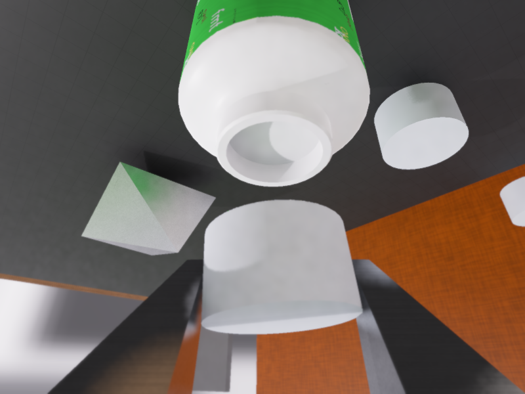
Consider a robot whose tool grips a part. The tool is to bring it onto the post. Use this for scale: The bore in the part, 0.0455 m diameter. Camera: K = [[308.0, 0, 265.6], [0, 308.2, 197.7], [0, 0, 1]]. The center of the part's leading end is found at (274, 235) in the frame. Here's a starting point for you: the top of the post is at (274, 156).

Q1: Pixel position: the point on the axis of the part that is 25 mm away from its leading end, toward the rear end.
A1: (280, 306)
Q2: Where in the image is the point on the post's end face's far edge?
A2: (274, 186)
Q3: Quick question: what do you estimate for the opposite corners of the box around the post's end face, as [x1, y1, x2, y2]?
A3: [217, 114, 330, 186]
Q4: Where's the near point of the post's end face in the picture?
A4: (273, 114)
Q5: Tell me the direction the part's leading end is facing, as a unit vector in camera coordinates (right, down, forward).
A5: [-0.07, -0.85, 0.53]
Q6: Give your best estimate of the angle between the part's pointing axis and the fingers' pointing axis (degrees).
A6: 22°
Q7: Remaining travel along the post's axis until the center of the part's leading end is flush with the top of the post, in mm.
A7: 28.6 mm
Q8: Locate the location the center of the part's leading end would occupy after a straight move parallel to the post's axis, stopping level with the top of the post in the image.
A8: (273, 170)
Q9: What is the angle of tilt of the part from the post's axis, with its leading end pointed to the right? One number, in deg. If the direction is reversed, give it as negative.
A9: -4
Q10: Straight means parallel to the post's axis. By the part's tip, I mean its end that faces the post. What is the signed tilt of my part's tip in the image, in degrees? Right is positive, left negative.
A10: -4°
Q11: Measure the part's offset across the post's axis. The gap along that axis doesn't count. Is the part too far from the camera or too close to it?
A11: Too far from the camera, by 9.6 mm.
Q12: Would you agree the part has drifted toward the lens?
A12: No
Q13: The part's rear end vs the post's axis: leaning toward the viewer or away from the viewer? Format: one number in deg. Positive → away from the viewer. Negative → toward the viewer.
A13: -1
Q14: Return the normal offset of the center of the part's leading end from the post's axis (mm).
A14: 9.6 mm
